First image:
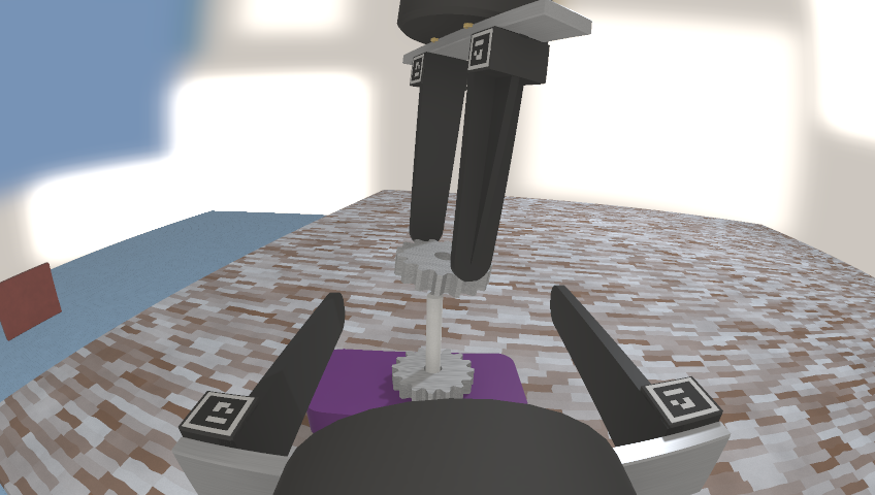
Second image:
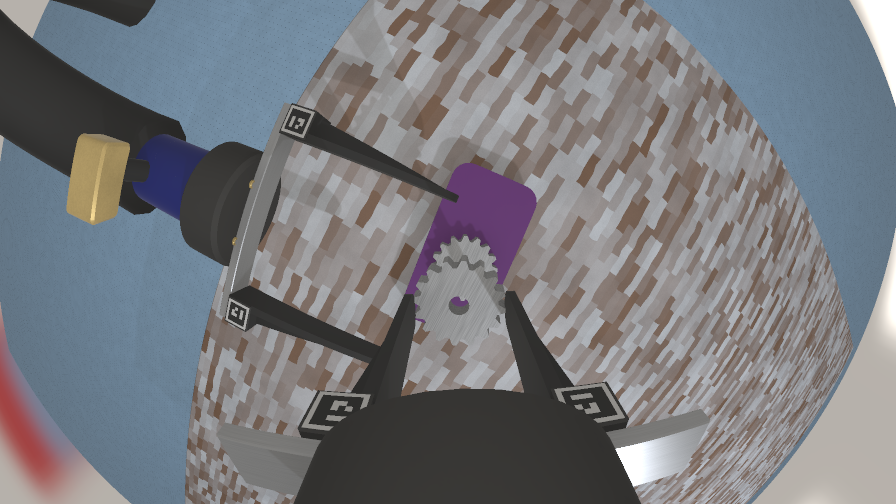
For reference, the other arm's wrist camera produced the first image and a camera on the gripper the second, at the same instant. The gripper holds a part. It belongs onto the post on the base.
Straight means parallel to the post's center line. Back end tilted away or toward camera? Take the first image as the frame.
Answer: toward
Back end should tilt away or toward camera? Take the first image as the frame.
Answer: away
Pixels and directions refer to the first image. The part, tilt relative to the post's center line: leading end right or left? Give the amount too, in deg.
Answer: Left, 7°
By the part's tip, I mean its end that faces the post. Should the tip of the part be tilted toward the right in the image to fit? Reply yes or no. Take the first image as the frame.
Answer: yes
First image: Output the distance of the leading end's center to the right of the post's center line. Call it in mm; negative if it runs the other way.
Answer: 3.0
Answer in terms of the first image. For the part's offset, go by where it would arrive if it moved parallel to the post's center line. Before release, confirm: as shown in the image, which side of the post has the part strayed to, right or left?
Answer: Right
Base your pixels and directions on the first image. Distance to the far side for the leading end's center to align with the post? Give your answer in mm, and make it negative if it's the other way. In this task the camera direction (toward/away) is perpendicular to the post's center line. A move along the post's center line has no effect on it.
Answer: 5.2
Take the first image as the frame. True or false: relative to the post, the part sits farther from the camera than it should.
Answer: False
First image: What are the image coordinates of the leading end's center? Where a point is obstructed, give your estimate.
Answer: (441, 274)
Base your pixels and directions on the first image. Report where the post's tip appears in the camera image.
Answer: (435, 293)
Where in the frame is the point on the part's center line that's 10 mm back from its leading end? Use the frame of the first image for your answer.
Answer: (444, 256)
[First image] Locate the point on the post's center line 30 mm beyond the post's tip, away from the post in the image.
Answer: (436, 238)
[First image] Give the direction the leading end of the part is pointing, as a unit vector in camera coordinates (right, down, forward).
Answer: [-0.15, 0.92, 0.35]
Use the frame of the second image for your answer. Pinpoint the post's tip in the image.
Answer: (469, 289)
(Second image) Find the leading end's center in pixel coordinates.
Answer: (460, 297)
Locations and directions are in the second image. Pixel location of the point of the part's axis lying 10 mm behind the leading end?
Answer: (458, 305)
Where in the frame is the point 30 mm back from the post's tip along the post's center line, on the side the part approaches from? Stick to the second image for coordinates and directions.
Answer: (473, 307)
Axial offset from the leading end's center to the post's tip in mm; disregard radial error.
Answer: 12.6 mm
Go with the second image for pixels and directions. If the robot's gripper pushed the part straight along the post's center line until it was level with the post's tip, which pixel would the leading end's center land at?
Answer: (459, 290)
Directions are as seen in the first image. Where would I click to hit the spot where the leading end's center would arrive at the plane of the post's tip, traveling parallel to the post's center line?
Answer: (440, 297)
